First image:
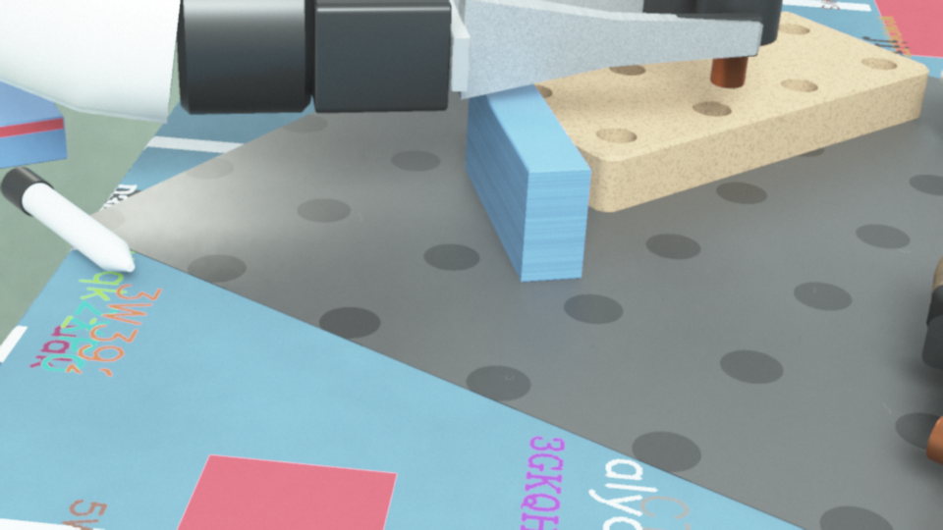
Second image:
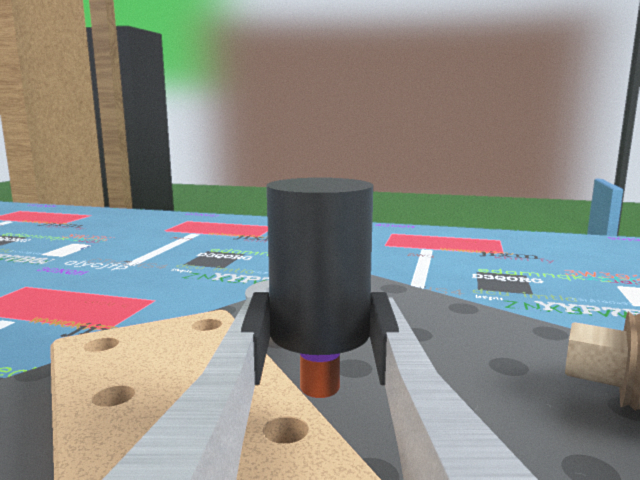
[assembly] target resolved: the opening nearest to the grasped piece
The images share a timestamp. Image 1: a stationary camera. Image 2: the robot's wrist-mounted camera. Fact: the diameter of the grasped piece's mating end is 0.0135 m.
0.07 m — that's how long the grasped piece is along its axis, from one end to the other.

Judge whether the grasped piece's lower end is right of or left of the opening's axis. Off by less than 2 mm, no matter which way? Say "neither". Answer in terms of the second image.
right
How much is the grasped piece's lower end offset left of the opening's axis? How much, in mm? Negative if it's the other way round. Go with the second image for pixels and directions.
-11.8
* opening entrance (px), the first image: [712, 108]
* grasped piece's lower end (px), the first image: [727, 82]
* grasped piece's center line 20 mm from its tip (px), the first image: [733, 33]
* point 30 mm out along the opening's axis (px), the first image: [721, 37]
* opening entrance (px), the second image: [285, 429]
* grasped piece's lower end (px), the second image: [319, 387]
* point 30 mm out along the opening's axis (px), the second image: [284, 350]
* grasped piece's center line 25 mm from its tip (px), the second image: [319, 319]
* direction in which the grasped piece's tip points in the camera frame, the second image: [0.00, 0.97, 0.24]
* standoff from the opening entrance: 15.9 mm
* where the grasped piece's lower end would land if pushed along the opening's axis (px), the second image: [319, 428]
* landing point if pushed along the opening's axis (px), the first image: [721, 120]
